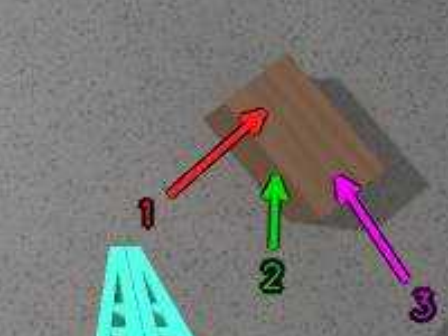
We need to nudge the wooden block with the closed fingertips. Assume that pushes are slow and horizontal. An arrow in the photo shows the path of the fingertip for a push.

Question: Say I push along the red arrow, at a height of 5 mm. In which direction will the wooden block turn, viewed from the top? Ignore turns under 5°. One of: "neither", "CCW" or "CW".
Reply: CW
